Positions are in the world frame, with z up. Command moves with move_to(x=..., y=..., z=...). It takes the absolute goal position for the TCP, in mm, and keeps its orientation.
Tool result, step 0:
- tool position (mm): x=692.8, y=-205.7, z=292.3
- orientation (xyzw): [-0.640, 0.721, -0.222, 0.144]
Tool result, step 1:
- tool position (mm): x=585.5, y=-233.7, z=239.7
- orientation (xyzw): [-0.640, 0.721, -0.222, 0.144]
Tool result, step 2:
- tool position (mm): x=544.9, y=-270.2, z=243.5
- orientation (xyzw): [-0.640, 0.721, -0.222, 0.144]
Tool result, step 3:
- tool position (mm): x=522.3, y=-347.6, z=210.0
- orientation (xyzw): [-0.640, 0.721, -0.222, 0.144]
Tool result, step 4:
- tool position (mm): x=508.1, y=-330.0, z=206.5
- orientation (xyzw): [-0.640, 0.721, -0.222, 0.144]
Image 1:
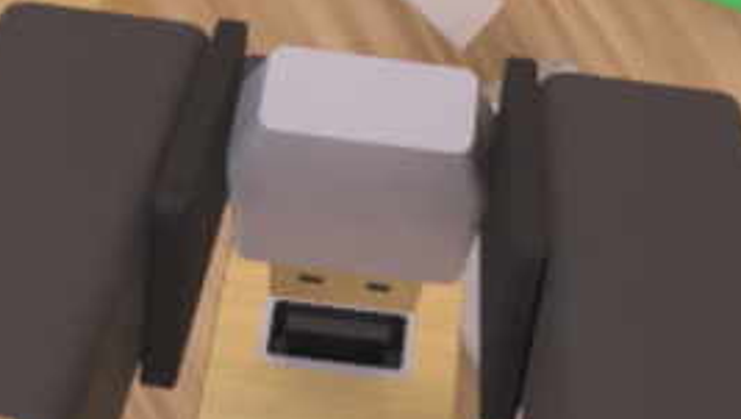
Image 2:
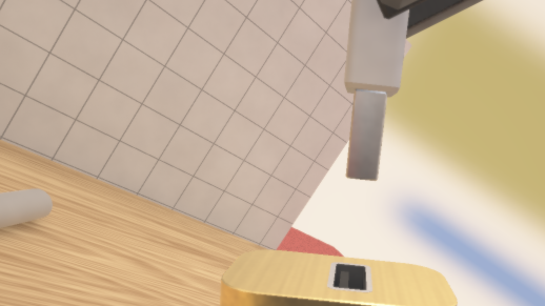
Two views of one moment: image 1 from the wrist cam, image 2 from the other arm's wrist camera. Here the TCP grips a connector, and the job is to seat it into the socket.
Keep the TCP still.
move_to(x=508.1, y=-330.0, z=206.5)
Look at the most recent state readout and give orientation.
[-0.640, 0.721, -0.222, 0.144]
